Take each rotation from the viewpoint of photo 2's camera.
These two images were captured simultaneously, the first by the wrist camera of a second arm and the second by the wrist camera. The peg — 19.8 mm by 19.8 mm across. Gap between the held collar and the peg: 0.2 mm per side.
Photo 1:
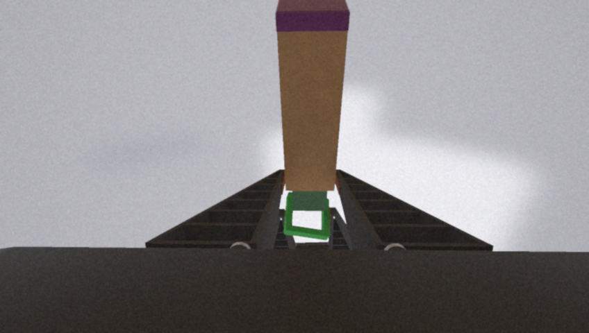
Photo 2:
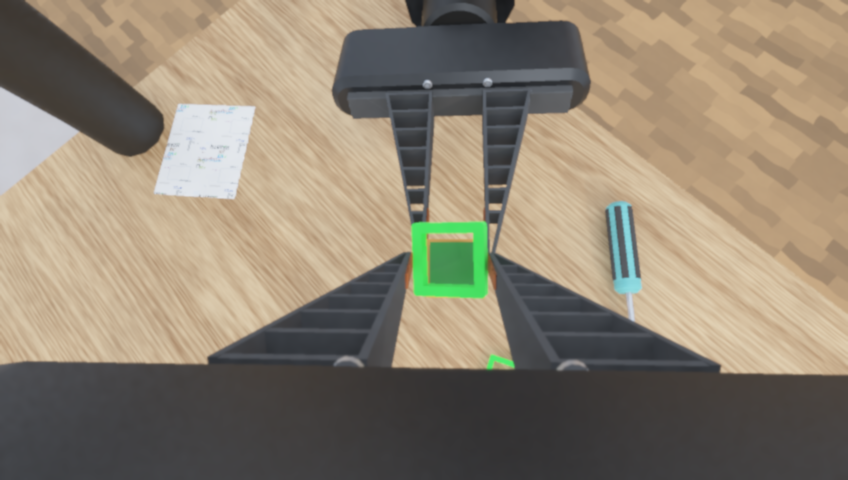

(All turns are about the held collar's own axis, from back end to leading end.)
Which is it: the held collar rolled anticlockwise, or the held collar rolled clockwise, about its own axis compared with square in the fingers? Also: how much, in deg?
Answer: Anticlockwise, 2 degrees
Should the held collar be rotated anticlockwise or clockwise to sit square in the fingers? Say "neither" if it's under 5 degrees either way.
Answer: neither
